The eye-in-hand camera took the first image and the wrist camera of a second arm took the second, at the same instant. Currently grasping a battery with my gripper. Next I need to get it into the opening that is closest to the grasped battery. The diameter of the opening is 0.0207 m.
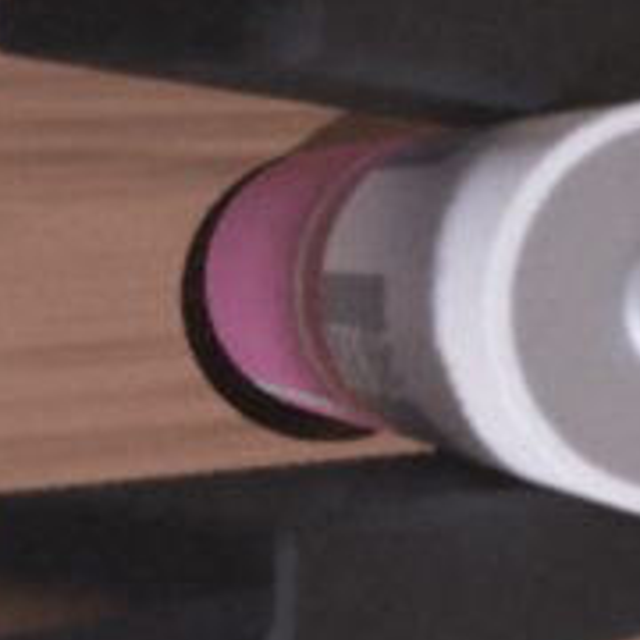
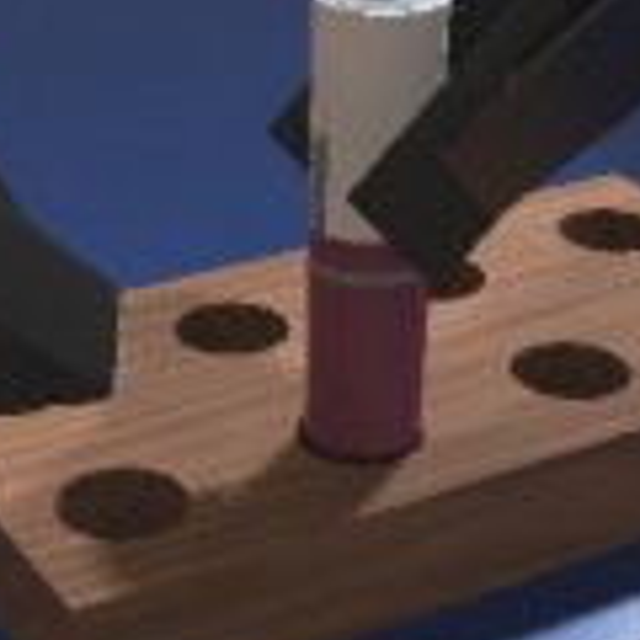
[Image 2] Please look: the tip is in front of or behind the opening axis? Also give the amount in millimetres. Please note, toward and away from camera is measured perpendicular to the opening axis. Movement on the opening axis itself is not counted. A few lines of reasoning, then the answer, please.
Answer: Image 2: tip at (362, 428), opening at (359, 432)
Image 1: tip at (340, 280), opening at (332, 296)
Let g be the gap along the axis, d the offset away from image 2's camera, and s the offset to the right in image 2
s ≈ 0.4 mm
In image 2 it looks 0.7 mm out along the axis: 0.87 g + 0.49 d = 0.7
In image 1 it looks -1.2 mm across the axis (down is positive): 0.92 d - 0.39 s = -1.2
Solving: g = 1.4 mm, d = -1.1 mm
So: In front, 1.1 mm
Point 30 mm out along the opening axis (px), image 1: (453, 309)
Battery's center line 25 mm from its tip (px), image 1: (439, 287)
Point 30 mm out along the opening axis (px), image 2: (367, 251)
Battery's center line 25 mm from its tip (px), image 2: (369, 278)
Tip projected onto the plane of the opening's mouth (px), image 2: (362, 436)
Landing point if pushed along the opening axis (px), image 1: (335, 279)
